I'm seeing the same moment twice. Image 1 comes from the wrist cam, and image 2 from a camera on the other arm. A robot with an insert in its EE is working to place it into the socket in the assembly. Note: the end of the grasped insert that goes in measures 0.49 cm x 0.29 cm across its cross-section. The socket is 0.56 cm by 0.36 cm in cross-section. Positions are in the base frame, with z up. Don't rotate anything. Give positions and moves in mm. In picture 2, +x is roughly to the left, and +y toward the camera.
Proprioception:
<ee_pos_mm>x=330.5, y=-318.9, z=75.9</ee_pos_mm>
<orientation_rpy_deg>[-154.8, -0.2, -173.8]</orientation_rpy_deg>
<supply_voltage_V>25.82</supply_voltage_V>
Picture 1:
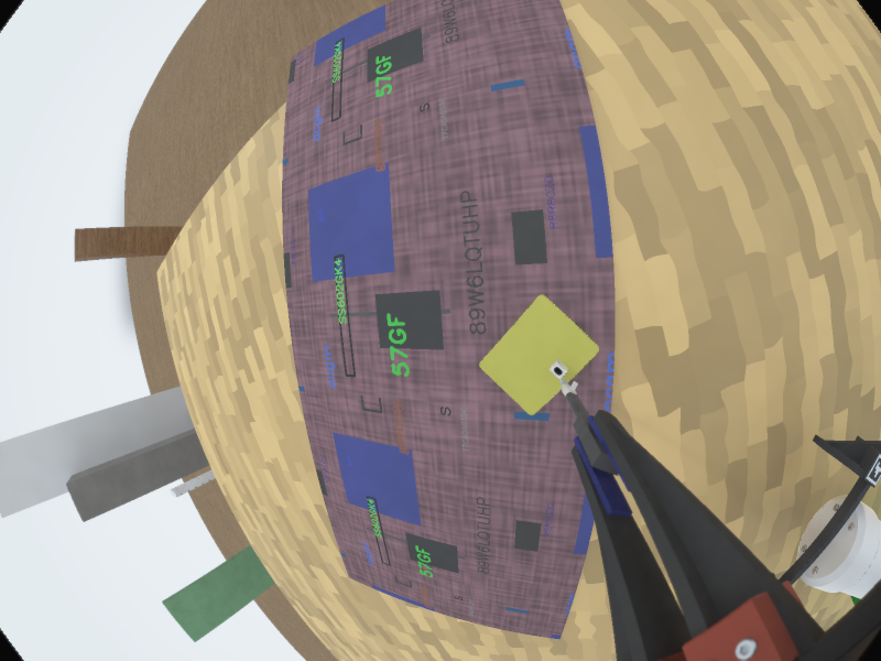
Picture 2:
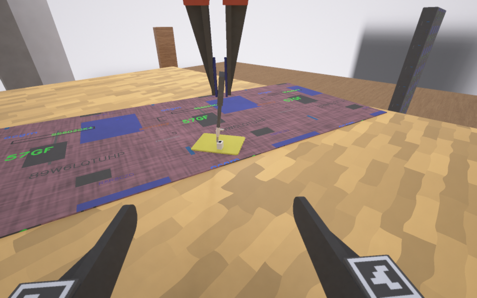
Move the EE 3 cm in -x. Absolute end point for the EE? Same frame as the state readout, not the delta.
x=300.5, y=-318.9, z=75.9
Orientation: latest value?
[-154.8, -0.2, -173.8]
